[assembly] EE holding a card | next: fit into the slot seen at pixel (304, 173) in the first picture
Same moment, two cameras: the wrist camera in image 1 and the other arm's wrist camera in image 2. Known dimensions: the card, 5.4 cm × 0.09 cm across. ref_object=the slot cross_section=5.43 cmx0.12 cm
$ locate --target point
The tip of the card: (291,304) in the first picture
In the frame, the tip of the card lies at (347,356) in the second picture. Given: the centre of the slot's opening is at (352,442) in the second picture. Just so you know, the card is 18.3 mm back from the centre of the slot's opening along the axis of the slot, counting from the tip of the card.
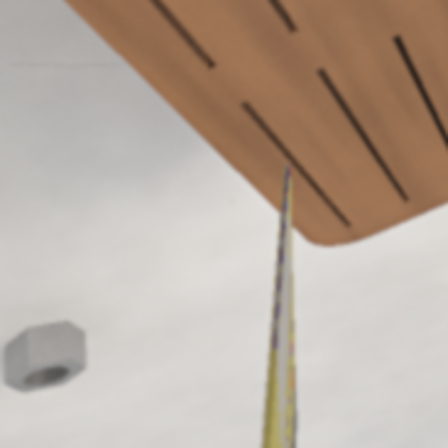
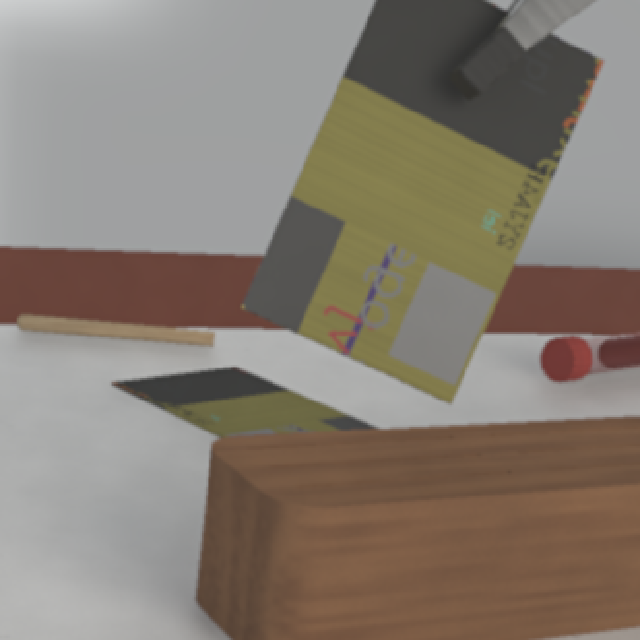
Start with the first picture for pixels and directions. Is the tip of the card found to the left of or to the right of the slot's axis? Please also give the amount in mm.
Left, 6.9 mm
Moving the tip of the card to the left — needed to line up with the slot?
No
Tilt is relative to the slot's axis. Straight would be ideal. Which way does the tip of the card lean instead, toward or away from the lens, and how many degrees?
Away from the lens, 22°
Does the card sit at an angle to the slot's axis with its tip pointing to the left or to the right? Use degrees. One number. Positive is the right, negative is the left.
14
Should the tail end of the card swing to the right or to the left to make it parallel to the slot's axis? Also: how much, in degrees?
Right, 14 deg
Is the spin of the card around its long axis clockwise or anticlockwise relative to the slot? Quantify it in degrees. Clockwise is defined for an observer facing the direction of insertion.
Clockwise, 21 deg
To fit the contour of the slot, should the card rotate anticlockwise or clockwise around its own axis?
Anticlockwise
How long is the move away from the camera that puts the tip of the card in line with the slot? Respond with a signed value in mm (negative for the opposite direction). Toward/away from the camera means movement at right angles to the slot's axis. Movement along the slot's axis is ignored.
-1.9
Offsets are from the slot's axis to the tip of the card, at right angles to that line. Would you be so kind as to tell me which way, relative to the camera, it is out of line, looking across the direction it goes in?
Away from the camera
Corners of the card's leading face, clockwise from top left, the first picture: (284,172), (290,172), (297,417), (291,417)
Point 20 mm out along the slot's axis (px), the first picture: (337,296)
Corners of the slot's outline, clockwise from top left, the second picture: (250,447), (446,436), (449,438), (252,449)
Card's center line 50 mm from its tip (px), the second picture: (436,155)
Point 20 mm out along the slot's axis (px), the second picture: (364,358)
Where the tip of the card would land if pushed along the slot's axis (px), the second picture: (336,432)
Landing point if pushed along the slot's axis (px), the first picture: (265,191)
